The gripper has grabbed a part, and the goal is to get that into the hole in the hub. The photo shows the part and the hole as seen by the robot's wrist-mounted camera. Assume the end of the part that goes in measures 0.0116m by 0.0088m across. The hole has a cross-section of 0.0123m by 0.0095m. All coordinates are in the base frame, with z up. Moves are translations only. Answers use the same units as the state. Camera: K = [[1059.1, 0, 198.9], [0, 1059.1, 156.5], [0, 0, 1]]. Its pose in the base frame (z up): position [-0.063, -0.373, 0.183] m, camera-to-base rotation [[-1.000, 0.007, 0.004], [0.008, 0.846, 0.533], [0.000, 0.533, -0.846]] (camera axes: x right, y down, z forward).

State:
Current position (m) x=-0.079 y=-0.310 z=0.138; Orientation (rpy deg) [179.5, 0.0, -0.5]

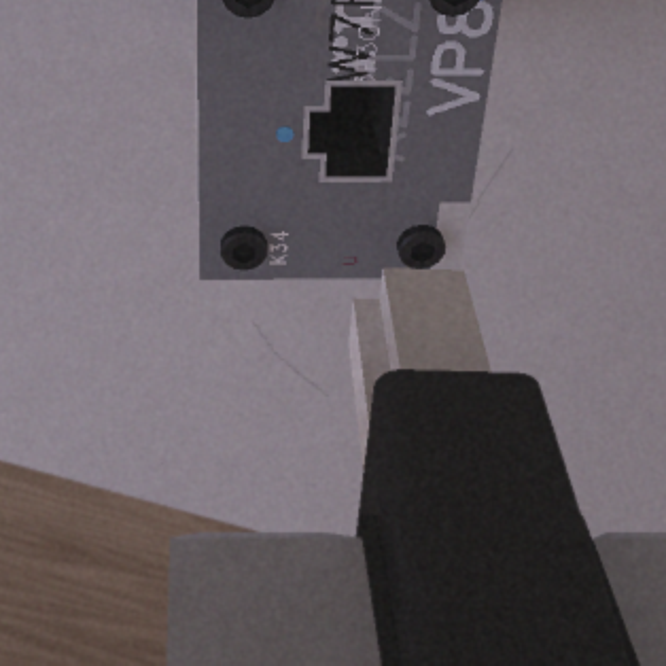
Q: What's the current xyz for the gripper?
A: x=-0.079 y=-0.310 z=0.138
